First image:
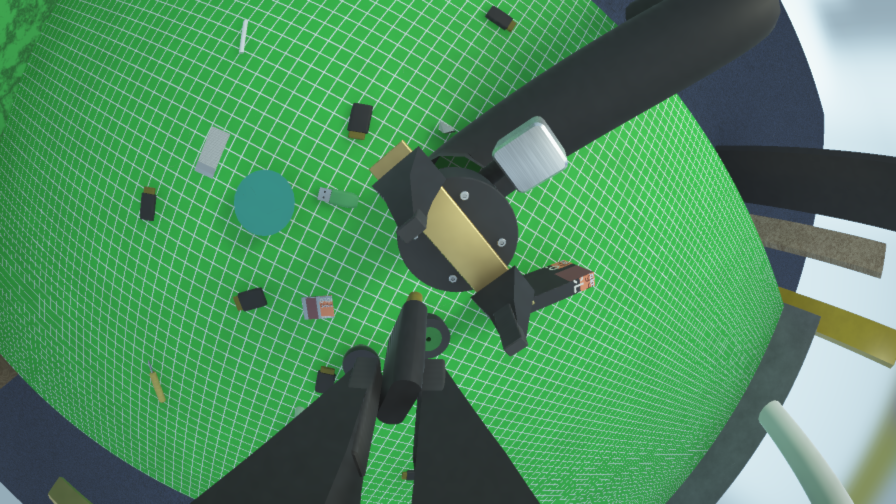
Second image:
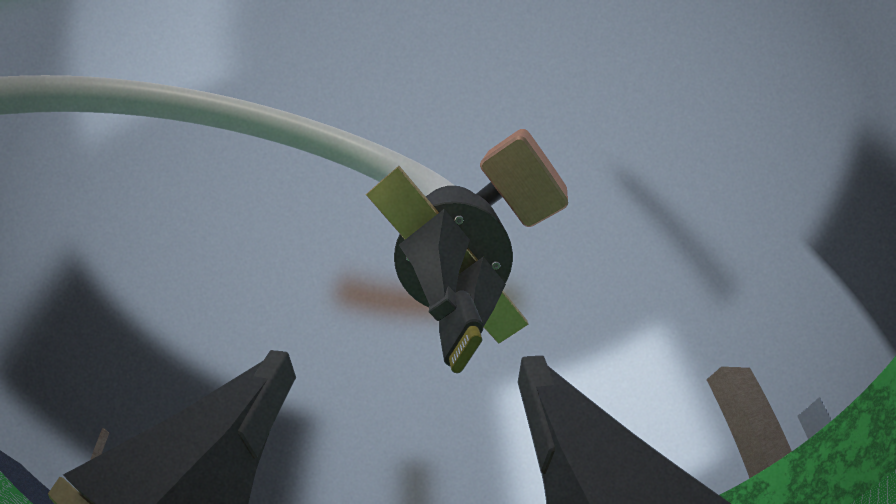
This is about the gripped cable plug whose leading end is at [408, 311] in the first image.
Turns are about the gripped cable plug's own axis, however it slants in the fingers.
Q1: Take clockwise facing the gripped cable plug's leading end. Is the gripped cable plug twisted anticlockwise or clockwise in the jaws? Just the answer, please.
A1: anticlockwise
